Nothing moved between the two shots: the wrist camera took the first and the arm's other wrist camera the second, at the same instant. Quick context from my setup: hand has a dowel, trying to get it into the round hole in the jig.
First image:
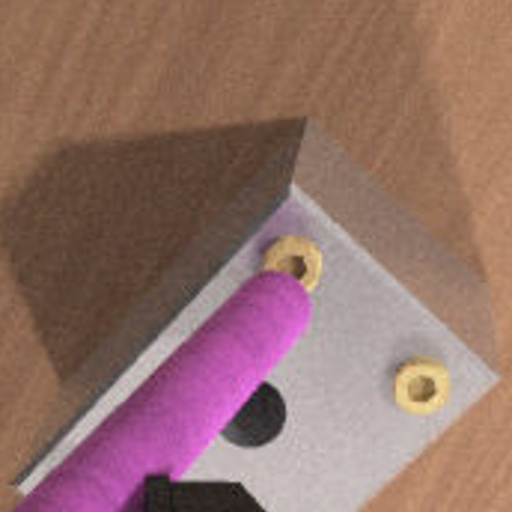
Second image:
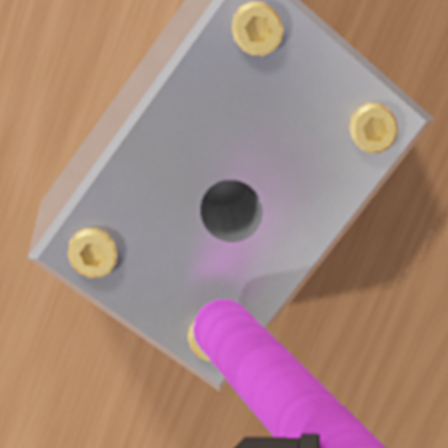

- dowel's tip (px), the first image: (273, 308)
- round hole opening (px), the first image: (249, 413)
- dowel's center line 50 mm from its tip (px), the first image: (88, 507)
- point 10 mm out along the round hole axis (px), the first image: (240, 448)
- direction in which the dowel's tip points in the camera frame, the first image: [0.33, -0.45, 0.83]
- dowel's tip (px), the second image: (222, 328)
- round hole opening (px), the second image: (231, 211)
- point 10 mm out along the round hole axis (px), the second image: (237, 230)
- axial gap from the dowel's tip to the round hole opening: 5.9 mm
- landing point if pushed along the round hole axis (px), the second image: (219, 314)
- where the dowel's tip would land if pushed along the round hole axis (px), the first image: (277, 290)
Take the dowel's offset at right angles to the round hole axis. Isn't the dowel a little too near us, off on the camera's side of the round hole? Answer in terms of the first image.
Yes
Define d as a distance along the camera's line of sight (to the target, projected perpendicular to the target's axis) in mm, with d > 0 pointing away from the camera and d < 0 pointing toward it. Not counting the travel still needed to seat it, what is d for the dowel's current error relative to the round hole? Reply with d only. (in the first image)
-13.0
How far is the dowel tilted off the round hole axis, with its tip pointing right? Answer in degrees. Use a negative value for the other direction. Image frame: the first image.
+11
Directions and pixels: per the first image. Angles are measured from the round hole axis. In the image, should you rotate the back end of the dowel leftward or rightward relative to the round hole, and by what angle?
Rightward, 11°
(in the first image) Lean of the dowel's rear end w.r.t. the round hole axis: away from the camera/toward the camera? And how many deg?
away, 2°
